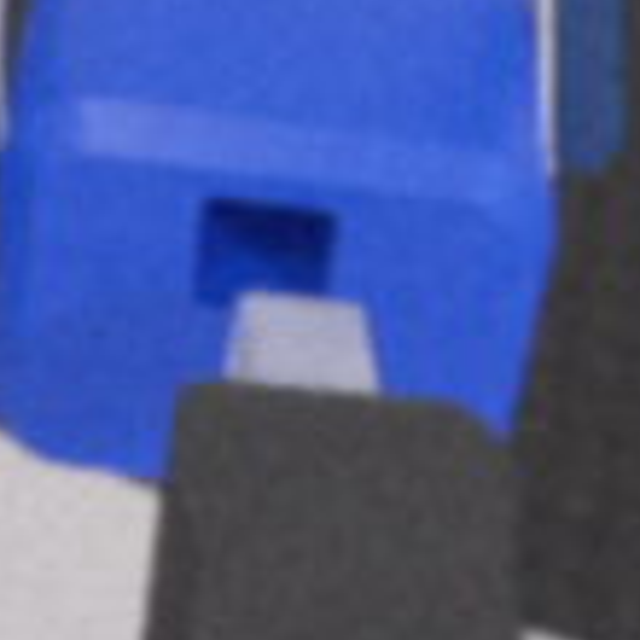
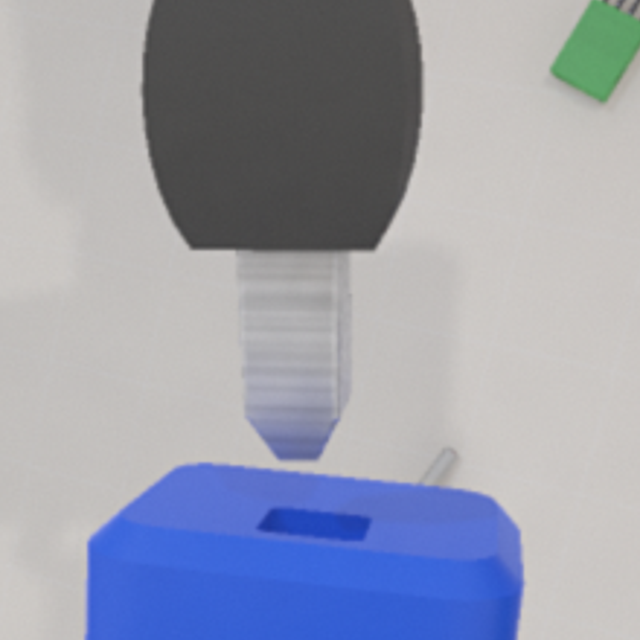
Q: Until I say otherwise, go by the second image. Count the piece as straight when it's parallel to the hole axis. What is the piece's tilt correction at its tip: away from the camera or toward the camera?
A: The tip needs 9° toward the camera.

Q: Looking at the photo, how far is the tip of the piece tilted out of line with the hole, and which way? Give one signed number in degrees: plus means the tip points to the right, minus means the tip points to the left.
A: 5°

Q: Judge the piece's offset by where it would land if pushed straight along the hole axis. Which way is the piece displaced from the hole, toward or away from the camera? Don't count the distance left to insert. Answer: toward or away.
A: away

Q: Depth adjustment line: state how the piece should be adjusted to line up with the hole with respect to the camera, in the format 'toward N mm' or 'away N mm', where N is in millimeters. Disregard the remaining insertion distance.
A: toward 0.7 mm

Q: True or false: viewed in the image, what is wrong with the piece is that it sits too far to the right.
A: False

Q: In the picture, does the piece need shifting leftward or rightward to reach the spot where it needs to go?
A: It needs shifting rightward.

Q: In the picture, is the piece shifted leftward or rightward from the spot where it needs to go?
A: It's shifted leftward.
